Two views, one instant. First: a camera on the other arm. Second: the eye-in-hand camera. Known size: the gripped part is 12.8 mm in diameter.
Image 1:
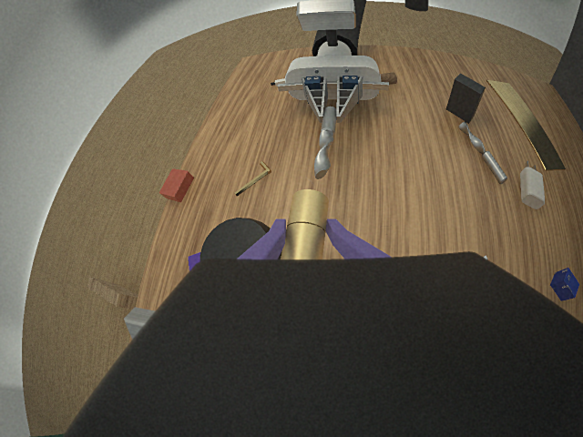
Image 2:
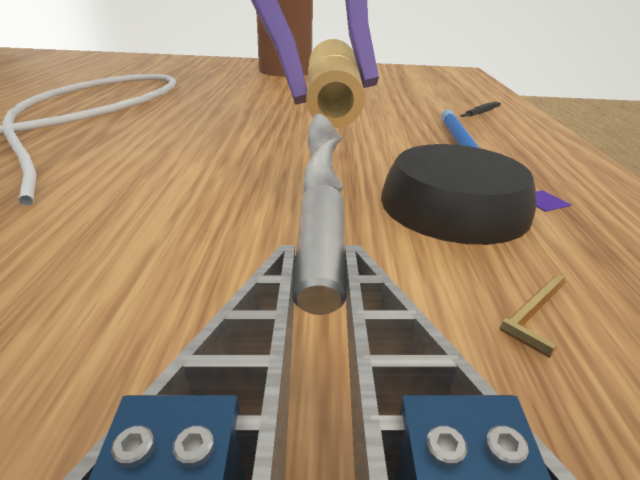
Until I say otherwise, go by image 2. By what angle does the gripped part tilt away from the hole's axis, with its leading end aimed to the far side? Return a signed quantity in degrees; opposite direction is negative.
-4
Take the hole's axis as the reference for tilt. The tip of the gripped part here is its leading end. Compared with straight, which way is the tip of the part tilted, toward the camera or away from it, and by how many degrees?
Toward the camera, 4°
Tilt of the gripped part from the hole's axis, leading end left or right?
right
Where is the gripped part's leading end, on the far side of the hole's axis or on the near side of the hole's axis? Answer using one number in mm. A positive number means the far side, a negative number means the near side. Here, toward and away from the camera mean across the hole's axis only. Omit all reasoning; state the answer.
1.7
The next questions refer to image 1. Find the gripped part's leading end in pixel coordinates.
[320, 174]
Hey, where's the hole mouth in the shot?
[310, 199]
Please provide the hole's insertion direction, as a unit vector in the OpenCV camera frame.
[-0.16, 0.88, -0.45]
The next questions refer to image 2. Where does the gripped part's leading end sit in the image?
[325, 126]
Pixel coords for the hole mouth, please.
[335, 100]
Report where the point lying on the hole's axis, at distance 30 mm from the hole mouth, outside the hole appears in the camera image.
[337, 127]
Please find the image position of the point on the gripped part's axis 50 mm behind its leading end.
[322, 201]
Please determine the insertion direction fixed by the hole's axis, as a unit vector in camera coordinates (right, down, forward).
[0.00, -0.60, 0.80]
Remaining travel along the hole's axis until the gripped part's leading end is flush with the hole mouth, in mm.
24.0 mm
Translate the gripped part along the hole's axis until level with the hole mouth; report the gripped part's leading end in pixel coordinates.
[324, 104]
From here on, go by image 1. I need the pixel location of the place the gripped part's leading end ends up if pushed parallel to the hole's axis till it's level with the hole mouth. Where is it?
[317, 201]
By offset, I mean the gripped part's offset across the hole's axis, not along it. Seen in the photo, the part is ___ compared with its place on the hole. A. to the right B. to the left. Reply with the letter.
A
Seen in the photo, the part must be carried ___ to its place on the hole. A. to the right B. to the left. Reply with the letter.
B
